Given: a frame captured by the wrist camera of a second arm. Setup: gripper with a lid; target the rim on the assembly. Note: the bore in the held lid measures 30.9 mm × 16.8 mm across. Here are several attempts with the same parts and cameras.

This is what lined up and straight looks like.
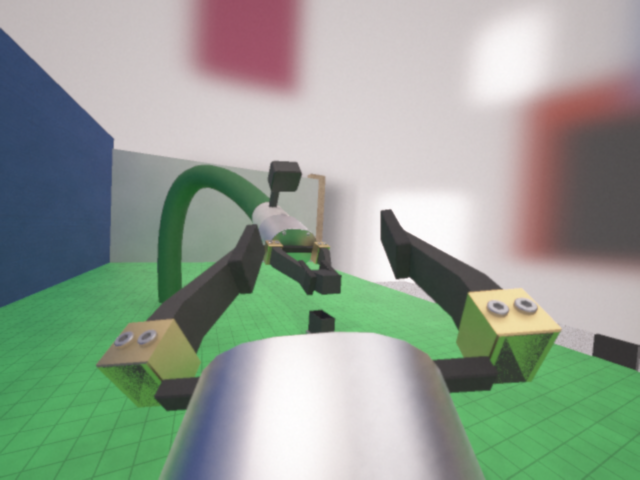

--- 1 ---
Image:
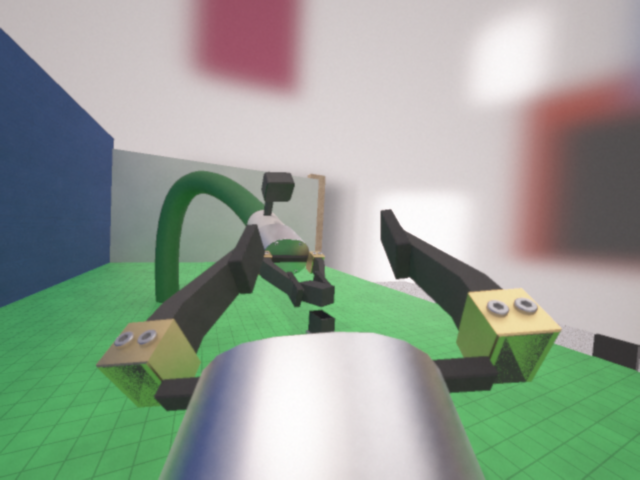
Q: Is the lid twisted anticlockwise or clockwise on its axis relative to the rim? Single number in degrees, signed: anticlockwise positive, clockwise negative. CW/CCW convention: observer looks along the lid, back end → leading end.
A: 23
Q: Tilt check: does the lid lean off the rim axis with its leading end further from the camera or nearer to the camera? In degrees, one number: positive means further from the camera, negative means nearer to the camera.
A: 1
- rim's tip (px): [321, 314]
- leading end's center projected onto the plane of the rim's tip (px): [314, 312]

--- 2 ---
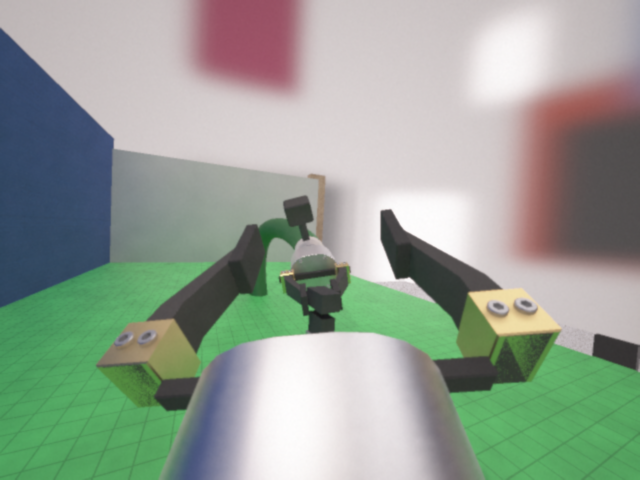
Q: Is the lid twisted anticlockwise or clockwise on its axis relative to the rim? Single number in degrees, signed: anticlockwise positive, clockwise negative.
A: 0
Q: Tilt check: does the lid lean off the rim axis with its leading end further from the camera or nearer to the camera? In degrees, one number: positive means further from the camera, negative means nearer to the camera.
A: 0
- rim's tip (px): [321, 314]
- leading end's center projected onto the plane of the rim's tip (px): [322, 314]
